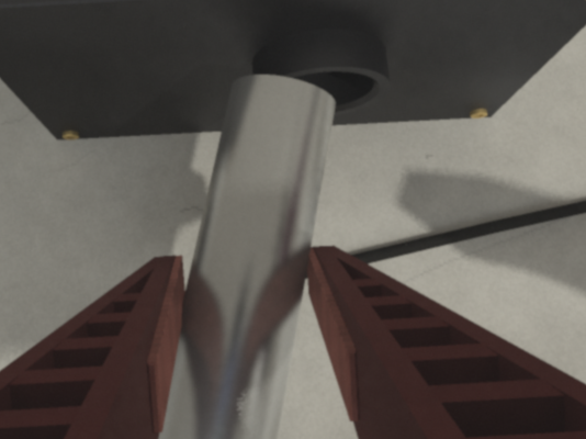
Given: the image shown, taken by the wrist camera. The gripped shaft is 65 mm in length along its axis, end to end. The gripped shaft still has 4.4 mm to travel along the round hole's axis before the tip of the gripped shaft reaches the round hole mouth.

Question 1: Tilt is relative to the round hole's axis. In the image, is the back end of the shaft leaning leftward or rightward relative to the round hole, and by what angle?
Leftward, 15°

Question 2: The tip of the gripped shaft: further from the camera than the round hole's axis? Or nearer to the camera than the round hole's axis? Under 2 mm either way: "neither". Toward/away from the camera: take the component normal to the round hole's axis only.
nearer

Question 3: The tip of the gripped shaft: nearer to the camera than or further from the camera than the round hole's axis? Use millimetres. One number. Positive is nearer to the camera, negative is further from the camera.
12.3

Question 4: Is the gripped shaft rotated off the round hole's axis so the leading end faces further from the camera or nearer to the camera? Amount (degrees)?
0°

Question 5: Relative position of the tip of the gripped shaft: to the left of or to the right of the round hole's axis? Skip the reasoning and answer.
left

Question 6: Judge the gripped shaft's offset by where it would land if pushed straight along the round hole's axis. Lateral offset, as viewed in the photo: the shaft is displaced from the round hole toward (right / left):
Left

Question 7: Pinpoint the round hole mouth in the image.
[321, 94]

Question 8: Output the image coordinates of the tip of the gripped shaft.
[283, 96]

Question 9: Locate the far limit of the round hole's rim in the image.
[322, 112]

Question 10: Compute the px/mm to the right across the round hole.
5.0

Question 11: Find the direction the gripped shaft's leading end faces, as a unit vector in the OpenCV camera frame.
[0.21, -0.93, 0.30]

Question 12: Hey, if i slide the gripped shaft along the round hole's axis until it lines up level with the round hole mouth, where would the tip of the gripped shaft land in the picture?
[281, 74]

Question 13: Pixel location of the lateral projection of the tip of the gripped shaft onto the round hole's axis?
[323, 115]
